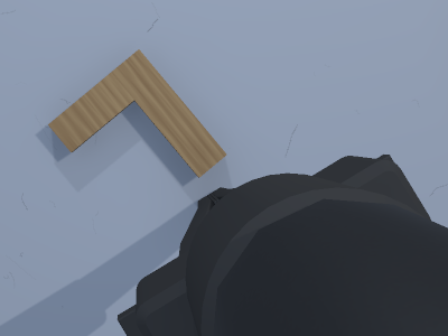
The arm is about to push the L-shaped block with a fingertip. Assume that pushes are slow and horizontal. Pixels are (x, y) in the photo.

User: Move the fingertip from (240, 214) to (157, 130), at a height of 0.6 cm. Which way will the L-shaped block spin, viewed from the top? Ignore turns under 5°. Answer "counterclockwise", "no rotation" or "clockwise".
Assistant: no rotation
